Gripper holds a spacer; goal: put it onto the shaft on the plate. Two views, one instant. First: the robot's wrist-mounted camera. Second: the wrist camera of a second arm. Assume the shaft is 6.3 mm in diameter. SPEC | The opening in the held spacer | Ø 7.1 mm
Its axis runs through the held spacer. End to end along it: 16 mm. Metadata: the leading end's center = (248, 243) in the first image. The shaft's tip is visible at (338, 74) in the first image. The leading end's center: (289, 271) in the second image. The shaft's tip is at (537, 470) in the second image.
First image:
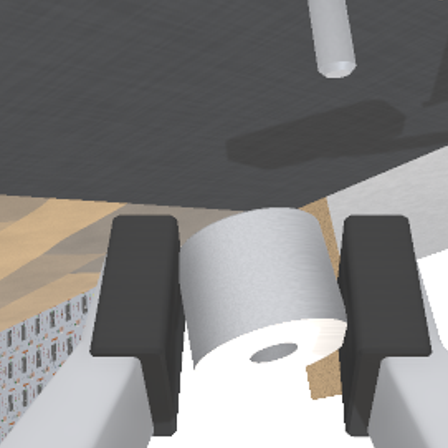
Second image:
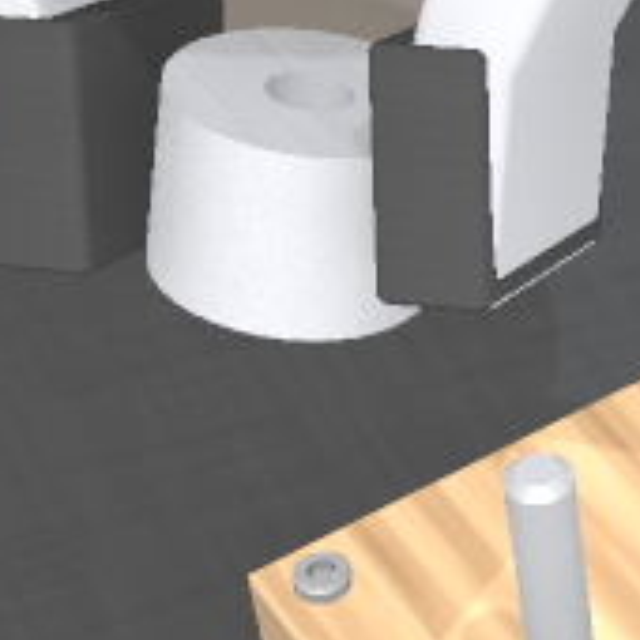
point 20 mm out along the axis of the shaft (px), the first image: (357, 198)
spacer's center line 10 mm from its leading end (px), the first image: (263, 308)
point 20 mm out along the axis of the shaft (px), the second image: (515, 302)
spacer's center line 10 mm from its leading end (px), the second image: (302, 162)
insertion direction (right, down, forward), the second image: [0.02, 0.71, 0.70]
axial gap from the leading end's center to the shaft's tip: 24.2 mm
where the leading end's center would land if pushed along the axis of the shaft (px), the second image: (329, 475)
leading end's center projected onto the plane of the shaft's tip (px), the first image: (234, 94)
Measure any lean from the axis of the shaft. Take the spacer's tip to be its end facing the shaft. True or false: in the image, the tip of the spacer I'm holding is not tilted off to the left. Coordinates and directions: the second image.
False
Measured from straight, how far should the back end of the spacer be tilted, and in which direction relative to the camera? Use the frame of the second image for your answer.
12°, toward the camera
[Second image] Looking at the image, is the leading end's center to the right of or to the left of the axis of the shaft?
left
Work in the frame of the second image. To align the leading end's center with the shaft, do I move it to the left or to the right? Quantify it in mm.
17.7 mm right
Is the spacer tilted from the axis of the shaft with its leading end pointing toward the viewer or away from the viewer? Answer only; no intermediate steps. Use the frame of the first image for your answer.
away
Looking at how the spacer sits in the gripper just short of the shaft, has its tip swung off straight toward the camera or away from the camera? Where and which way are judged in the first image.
Its tip has swung 17° away from the camera.
